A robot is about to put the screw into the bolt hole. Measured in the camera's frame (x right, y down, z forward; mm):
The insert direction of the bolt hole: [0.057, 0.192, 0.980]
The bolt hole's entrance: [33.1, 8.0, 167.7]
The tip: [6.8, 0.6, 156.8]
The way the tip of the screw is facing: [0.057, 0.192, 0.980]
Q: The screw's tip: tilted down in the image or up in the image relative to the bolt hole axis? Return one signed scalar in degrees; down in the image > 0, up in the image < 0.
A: 0
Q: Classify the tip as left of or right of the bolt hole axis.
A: left
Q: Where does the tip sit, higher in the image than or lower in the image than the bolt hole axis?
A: higher
